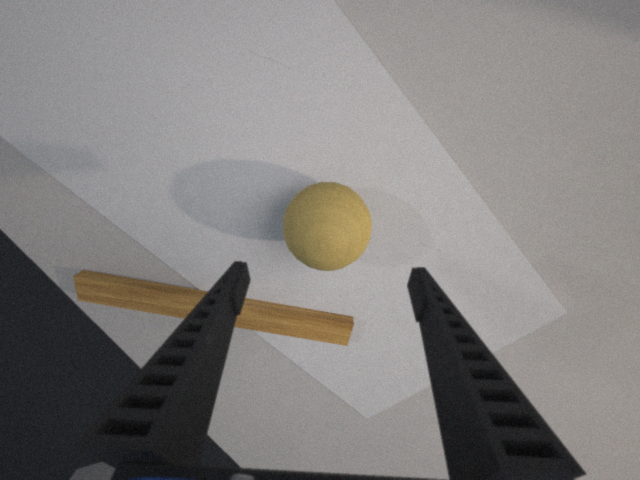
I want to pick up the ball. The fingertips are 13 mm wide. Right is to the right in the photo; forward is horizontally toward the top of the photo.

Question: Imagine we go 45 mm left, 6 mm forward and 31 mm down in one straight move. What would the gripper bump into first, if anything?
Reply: Nothing
